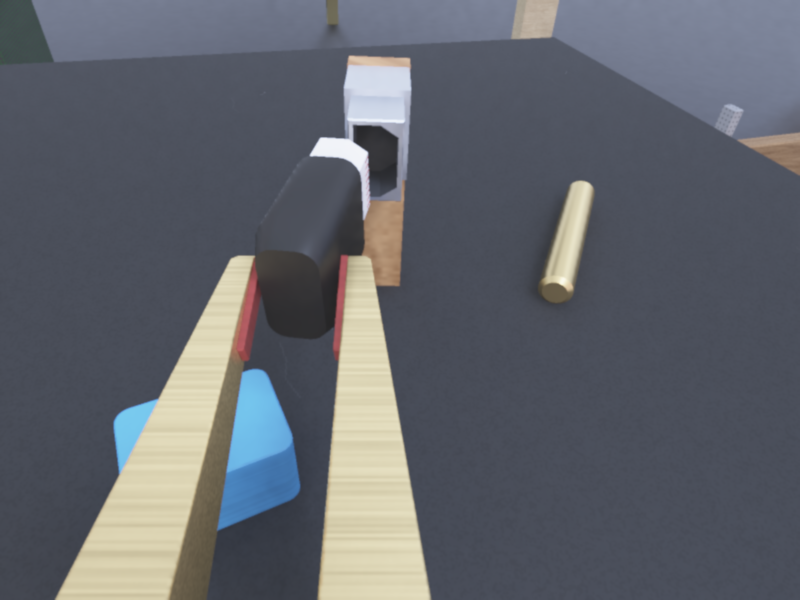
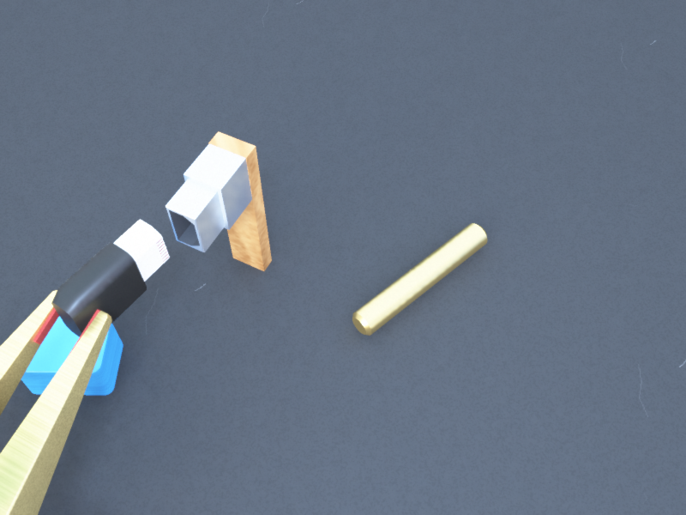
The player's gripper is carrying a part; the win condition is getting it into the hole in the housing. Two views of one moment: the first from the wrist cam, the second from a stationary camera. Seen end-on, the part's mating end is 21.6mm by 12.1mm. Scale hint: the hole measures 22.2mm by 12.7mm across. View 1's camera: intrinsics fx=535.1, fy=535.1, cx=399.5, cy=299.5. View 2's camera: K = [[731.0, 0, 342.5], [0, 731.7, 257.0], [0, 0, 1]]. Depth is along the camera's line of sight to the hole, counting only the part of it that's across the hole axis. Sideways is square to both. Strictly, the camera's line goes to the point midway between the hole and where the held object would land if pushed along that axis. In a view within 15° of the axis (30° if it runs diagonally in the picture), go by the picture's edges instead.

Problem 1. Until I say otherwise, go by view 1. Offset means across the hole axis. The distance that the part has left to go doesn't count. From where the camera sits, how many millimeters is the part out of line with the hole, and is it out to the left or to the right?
7.6 mm, to the left
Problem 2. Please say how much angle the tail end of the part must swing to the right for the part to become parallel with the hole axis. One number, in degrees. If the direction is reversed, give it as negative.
9
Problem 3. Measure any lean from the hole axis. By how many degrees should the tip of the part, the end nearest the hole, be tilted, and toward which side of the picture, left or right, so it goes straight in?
9° to the left
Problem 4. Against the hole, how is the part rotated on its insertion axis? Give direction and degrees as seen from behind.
Anticlockwise 2°
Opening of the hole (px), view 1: (375, 162)
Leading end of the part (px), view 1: (346, 177)
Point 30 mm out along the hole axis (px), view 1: (372, 219)
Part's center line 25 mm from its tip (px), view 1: (323, 227)
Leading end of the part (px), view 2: (156, 240)
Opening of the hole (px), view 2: (185, 230)
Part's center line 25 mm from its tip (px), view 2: (114, 279)
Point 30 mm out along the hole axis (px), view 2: (145, 280)
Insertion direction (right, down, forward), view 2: [0.46, -0.73, 0.51]
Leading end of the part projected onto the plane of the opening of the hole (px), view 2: (170, 222)
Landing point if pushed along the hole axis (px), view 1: (349, 158)
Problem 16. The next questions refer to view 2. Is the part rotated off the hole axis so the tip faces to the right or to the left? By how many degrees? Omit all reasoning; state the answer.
7° right
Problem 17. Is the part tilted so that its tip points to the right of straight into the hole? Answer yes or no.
yes
